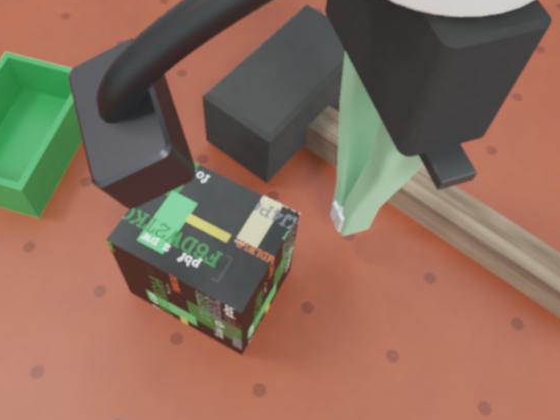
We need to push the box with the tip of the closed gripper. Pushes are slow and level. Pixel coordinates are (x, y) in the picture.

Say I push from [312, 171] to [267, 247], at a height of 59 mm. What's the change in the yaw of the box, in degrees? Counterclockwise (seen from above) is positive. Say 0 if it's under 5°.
-29
